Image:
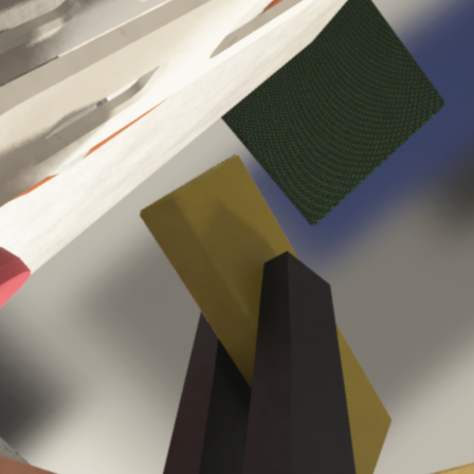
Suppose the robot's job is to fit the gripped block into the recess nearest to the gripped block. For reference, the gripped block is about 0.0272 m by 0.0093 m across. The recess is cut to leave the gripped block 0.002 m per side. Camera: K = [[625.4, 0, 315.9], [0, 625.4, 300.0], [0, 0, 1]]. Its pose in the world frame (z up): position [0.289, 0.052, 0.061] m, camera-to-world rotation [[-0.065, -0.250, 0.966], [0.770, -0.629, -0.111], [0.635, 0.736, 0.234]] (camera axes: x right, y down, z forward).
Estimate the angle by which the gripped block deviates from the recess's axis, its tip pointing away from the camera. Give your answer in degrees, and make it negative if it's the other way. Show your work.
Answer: If it were straight, the gripped block would be seen about 88° from end-on
It's seen about 91° from end-on
Its tail end leans 91 - 88 = 3° away from the camera, so its tip points toward the camera
So: -3
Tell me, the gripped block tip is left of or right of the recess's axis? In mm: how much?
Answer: Right, 4.0 mm
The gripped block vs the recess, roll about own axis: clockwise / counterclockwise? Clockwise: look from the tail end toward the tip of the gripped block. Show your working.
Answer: Across its tip, its midline runs from (175, 188) to (206, 171)
Matched to the recess, that would run from (179, 186) to (202, 173)
So it's rolled about 18° clockwise
So: Clockwise
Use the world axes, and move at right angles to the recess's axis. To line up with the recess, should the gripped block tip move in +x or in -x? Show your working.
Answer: Move right ≈ -4.0 mm, along [0.16, 0.99, 0.00]
Move away from the camera ≈ 5.6 mm, along [0.99, -0.16, 0.00]
x: -4.0 × 0.16 + 5.6 × 0.99 = 4.9 mm
So: +x
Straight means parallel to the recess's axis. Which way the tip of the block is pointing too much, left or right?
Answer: It points too much to the right.
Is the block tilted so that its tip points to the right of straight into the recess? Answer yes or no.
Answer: yes
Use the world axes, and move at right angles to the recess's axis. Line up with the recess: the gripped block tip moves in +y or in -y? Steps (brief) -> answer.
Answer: Move right ≈ -4.0 mm, along [0.16, 0.99, 0.00]
Move away from the camera ≈ 5.6 mm, along [0.99, -0.16, 0.00]
y: -4.0 × 0.99 + 5.6 × -0.16 = -4.9 mm
So: -y
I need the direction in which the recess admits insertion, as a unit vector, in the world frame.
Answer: [0.00, 0.00, -1.00]
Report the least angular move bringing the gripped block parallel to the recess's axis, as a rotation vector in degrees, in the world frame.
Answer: [-10, -1, 0]
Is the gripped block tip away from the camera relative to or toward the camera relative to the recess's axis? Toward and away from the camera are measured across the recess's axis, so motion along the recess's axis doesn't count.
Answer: Toward
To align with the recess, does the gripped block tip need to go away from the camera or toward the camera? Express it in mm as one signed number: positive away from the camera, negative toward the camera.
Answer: 5.6
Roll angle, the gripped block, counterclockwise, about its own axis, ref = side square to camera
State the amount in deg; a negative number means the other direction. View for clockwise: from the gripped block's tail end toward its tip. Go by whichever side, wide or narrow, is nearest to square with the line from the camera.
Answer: 34
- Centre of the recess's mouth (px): (102, 112)
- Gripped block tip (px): (191, 180)
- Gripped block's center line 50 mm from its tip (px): (319, 391)
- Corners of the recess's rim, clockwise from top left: (50, 132), (170, 60), (143, 96), (29, 168)
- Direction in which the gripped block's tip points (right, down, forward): [-0.48, -0.83, -0.27]
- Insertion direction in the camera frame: [-0.63, -0.74, -0.23]
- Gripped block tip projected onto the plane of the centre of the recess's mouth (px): (115, 93)
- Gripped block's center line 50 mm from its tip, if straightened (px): (356, 369)
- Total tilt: 10 degrees
